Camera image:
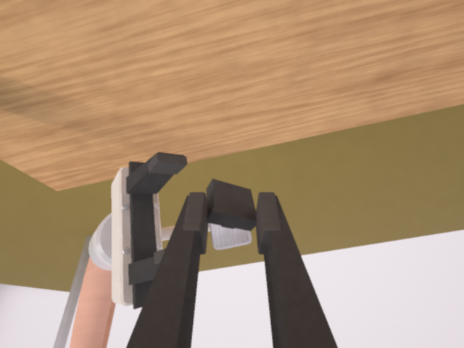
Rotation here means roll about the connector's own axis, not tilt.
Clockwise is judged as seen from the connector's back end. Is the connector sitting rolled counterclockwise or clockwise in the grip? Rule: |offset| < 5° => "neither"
clockwise
